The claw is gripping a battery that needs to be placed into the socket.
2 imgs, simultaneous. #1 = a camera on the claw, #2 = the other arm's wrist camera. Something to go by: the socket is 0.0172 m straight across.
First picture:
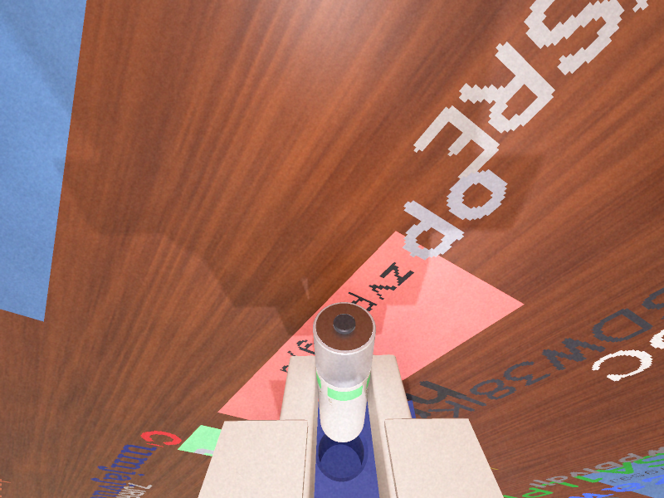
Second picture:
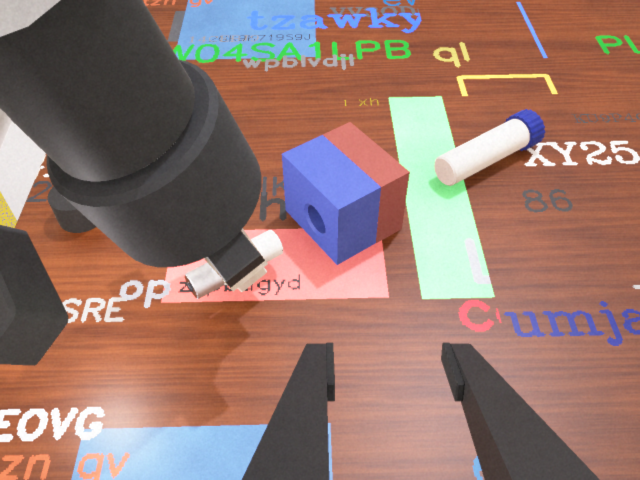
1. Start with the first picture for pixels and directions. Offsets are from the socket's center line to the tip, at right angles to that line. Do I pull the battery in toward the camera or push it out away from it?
Pull it in toward the camera, 1.2 mm.
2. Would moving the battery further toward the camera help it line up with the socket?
Yes
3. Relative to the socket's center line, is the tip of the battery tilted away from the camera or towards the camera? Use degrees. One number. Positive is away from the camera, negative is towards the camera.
0
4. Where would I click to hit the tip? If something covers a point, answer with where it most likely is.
[342, 418]
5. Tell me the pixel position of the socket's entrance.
[341, 449]
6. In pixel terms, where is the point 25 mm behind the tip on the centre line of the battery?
[343, 380]
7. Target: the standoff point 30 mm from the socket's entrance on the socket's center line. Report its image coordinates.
[341, 415]
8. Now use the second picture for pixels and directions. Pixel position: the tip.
[276, 241]
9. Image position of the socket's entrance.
[314, 220]
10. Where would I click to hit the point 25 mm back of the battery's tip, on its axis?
[234, 263]
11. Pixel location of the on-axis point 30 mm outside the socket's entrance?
[267, 245]
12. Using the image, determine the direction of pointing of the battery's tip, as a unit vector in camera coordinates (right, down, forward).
[0.82, -0.44, 0.38]
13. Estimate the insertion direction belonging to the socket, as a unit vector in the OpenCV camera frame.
[0.82, -0.44, 0.38]
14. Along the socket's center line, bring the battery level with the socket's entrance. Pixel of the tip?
[314, 221]
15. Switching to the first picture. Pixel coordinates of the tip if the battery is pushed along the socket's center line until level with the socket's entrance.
[341, 446]
